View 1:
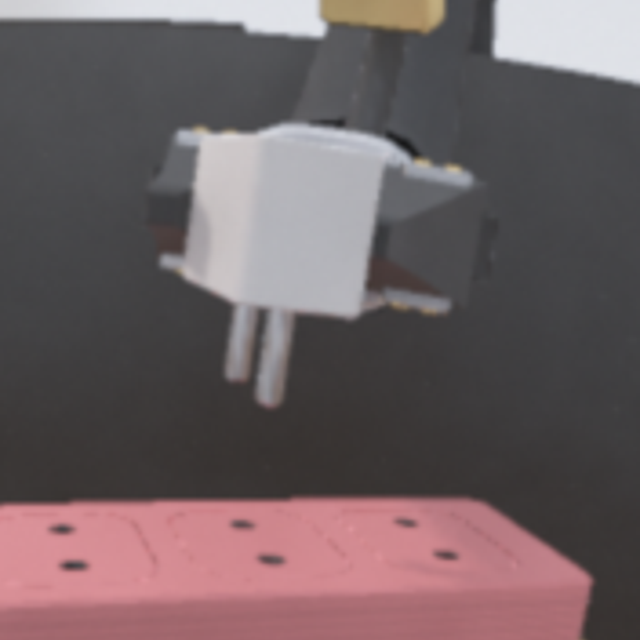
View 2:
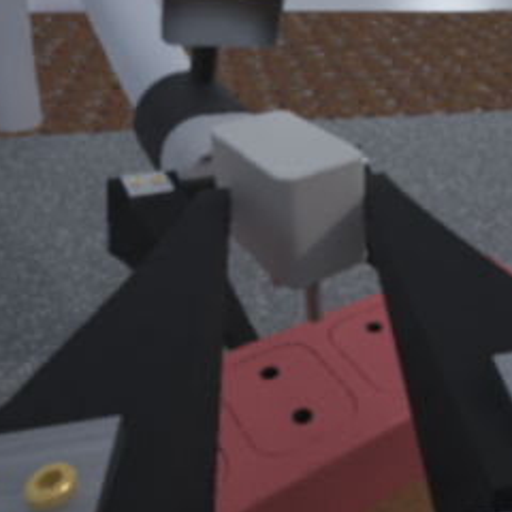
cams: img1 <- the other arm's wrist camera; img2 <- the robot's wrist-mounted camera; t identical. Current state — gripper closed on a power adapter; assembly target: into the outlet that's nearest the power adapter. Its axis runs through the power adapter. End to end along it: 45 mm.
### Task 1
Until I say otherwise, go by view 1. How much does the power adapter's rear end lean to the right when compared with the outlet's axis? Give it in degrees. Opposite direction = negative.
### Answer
3
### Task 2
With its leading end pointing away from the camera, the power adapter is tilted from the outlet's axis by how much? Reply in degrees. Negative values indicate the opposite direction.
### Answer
0
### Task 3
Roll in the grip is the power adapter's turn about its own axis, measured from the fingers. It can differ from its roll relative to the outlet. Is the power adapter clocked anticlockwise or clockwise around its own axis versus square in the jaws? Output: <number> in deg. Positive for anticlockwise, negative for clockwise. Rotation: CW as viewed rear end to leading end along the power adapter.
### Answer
27
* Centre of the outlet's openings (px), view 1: (256, 541)
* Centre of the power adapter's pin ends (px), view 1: (251, 390)
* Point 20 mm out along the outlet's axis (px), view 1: (265, 438)
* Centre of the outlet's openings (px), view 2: (285, 393)
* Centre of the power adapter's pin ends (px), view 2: (296, 300)
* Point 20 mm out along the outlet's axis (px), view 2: (284, 331)
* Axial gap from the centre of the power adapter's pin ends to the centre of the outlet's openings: 28.9 mm
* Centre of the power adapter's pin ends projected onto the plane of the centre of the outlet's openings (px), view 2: (297, 390)
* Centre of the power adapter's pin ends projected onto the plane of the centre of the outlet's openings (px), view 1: (239, 540)
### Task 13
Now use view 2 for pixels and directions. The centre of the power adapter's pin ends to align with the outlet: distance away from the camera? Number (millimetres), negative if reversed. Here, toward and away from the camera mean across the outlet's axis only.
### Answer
-0.8
